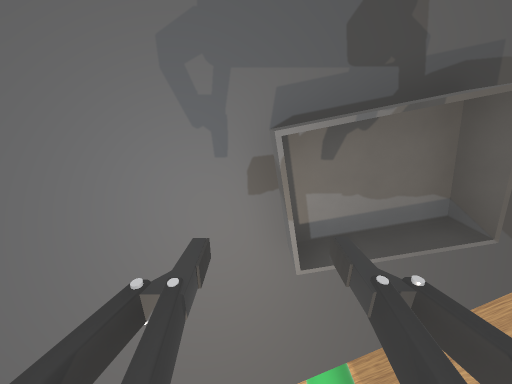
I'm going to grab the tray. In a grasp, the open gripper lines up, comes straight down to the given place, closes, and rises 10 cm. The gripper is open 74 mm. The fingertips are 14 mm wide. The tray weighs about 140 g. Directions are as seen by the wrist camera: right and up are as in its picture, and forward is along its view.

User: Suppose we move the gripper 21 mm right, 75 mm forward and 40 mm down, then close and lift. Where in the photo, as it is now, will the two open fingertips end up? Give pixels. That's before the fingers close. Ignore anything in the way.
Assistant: (248, 266) and (322, 265)

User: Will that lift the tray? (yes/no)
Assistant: no
